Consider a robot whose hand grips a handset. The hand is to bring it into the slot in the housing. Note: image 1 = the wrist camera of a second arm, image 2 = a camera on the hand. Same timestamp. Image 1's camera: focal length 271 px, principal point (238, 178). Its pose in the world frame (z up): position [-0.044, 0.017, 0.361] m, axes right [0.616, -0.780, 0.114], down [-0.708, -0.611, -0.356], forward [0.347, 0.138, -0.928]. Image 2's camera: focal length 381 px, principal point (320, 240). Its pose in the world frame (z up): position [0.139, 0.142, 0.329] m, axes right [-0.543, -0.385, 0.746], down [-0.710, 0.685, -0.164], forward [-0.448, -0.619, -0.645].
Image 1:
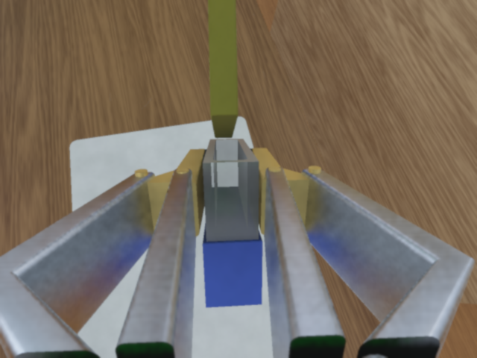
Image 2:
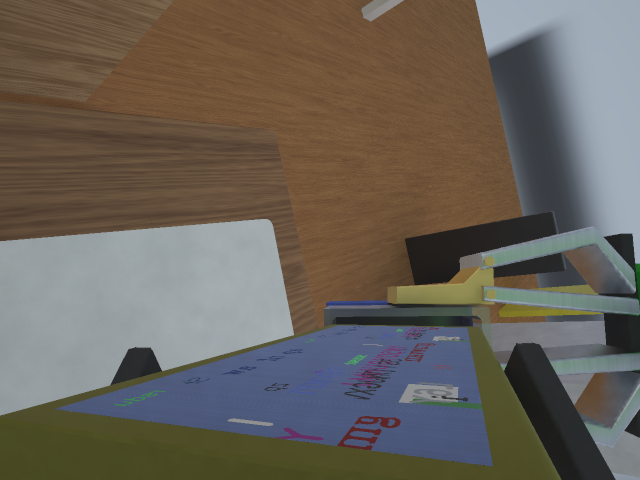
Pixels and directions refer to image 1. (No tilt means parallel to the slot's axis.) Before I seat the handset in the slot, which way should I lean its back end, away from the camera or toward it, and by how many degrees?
Toward the camera, by 14 degrees.
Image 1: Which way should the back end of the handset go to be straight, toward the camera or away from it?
Toward the camera, by 14°.
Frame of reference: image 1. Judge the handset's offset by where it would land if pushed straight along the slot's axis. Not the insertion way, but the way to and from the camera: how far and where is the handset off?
3 mm too far from the camera
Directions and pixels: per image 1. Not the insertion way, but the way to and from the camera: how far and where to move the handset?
3 mm closer to the camera
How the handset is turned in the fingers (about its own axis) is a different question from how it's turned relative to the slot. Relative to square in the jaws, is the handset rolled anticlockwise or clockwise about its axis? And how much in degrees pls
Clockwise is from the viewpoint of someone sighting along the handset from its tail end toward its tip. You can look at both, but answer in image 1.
0°
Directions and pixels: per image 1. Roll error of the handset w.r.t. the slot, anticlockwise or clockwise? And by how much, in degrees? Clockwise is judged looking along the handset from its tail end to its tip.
0°
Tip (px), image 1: (223, 129)
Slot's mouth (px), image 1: (228, 147)
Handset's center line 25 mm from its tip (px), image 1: (222, 79)
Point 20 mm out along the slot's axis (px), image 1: (227, 106)
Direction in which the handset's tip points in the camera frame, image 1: [0.02, 1.00, 0.01]
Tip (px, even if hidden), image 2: (401, 338)
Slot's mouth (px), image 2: (405, 331)
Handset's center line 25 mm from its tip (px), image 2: (391, 346)
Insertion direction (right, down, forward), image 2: [0.10, 0.13, 0.99]
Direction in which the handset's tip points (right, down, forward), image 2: [0.34, 0.12, 0.93]
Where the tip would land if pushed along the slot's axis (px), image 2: (399, 335)
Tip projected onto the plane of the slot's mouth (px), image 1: (224, 146)
